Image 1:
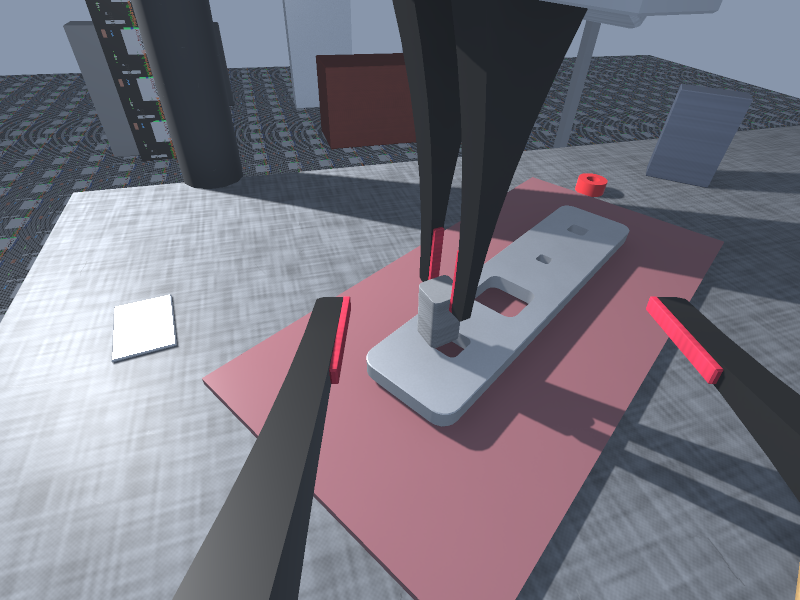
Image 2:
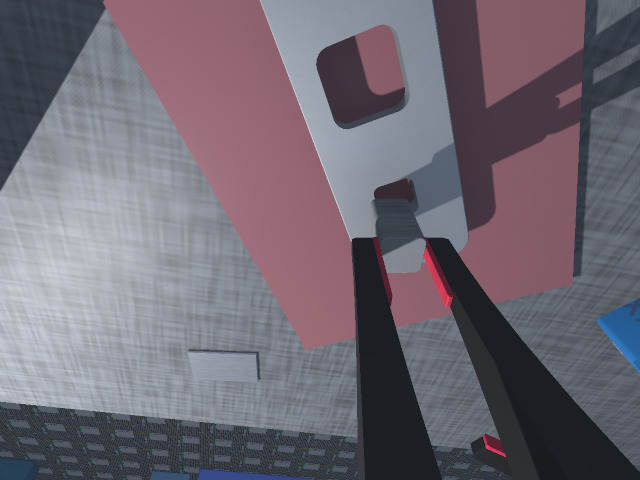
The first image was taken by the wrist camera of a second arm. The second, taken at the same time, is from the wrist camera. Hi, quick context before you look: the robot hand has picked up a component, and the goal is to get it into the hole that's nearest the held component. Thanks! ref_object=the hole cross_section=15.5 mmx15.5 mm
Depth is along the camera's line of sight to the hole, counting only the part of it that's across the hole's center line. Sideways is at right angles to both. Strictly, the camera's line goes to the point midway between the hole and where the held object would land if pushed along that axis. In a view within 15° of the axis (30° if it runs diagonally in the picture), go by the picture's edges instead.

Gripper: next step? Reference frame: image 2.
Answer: Tilt the component's back end 3° to the near side, pivoting on its tip. Turn it 20° counterclockwise, as seen from its back end. Move the component 5.0 mm right and 2.5 mm to the near side. Then slide it straight in.
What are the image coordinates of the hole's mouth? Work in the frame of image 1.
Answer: [449, 341]
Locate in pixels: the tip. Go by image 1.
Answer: [437, 333]
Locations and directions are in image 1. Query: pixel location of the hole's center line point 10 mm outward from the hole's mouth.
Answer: [451, 325]
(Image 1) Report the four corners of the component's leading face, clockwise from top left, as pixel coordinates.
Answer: [415, 328], [442, 317], [460, 338], [432, 349]
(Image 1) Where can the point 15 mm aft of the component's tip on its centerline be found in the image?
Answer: [439, 308]
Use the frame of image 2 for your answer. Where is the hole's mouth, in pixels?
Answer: [396, 200]
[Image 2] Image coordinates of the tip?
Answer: [387, 214]
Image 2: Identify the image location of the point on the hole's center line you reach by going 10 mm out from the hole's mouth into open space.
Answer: [401, 212]
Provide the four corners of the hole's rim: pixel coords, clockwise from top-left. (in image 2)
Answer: [371, 189], [411, 176], [419, 210], [382, 222]
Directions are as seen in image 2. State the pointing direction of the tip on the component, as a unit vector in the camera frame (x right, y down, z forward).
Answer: [-0.01, -0.58, 0.81]
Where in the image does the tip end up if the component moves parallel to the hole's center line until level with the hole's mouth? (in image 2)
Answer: [386, 209]
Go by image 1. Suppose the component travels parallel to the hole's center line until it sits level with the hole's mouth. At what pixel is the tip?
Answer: [436, 339]
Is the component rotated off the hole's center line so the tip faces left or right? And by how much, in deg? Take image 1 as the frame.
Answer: 2° right
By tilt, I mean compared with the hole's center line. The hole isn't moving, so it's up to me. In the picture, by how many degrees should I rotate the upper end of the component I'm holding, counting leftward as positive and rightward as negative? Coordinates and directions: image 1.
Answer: -2°
